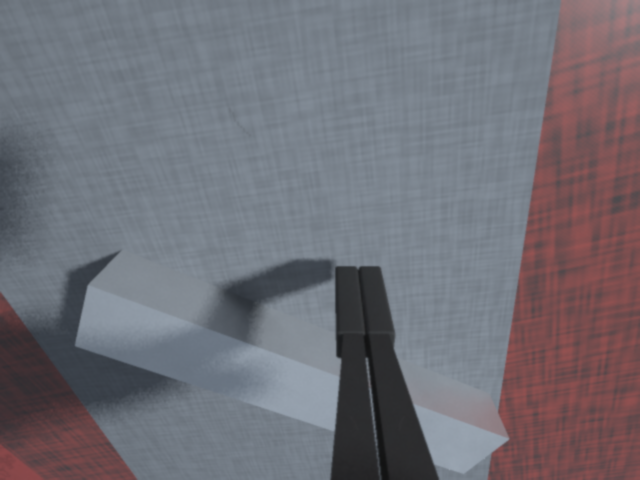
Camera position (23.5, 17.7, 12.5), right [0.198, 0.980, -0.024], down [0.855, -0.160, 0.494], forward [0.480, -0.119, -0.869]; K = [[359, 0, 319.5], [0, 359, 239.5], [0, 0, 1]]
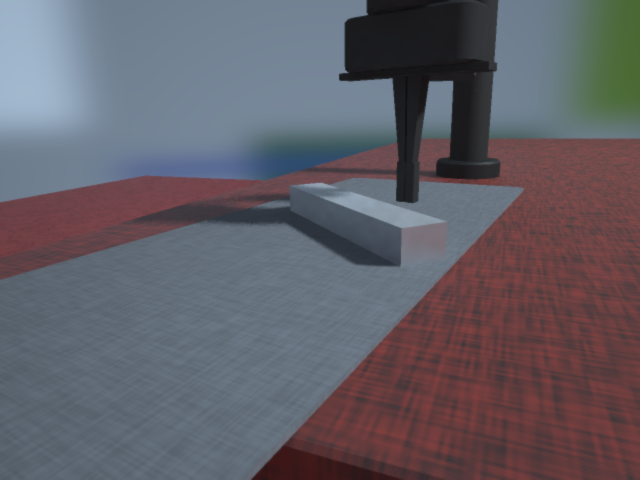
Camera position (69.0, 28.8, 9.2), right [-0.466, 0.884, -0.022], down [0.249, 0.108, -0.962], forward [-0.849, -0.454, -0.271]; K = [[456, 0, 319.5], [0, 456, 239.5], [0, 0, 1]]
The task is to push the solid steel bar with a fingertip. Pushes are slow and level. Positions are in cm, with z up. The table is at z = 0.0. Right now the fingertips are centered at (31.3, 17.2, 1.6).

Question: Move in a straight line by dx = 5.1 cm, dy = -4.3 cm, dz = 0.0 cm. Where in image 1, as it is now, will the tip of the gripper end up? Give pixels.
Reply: (280, 382)

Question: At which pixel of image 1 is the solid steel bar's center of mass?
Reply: (309, 372)

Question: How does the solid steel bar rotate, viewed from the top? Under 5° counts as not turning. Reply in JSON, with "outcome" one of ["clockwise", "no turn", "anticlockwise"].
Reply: {"outcome": "anticlockwise"}
